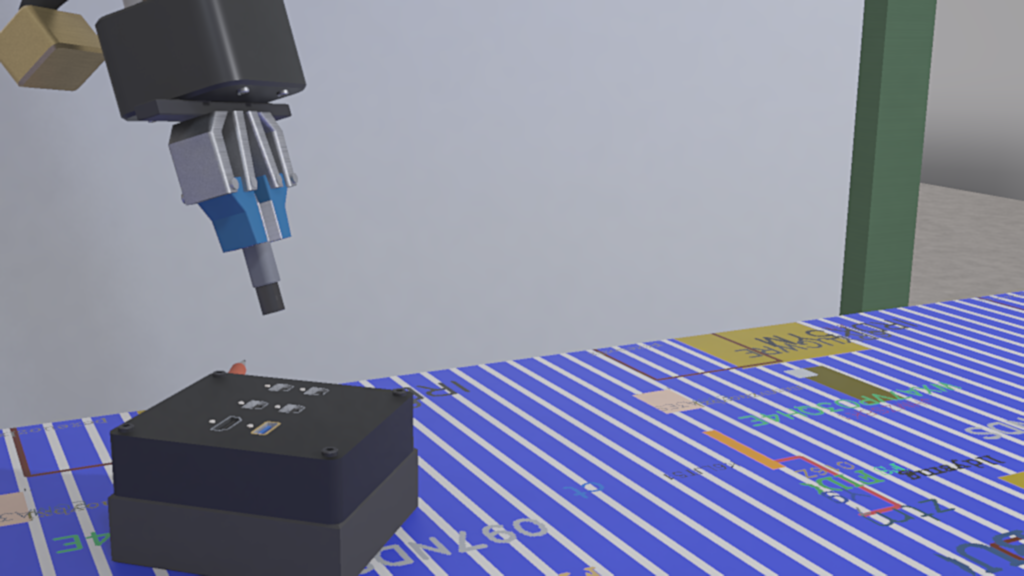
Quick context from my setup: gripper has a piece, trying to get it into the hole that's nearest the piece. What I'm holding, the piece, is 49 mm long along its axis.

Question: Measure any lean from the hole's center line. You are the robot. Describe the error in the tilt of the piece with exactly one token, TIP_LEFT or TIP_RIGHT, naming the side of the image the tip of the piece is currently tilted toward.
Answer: TIP_RIGHT
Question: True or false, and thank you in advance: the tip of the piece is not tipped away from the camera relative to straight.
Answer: True
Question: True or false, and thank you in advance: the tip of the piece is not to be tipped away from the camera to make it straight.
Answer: False
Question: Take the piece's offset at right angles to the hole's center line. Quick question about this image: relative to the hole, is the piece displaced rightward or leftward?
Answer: It's displaced leftward.
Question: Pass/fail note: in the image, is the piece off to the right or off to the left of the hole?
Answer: Off to the left
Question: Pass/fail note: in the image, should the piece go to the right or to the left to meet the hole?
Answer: To the right
